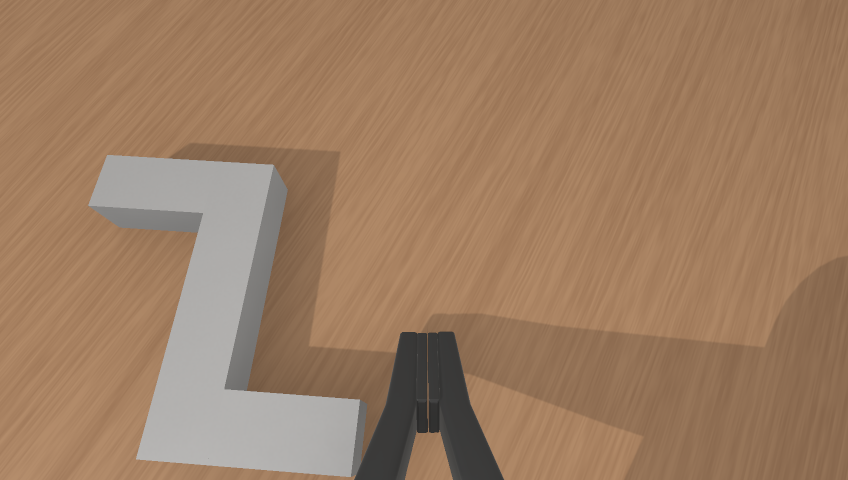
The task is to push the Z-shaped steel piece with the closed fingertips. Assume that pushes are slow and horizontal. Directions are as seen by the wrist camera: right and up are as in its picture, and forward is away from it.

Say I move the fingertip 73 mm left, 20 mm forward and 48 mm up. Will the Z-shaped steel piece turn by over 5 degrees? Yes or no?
Yes

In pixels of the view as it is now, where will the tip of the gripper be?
[184, 172]

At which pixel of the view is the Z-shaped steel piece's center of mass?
[224, 302]

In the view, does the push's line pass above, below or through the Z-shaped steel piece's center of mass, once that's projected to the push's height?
Above it
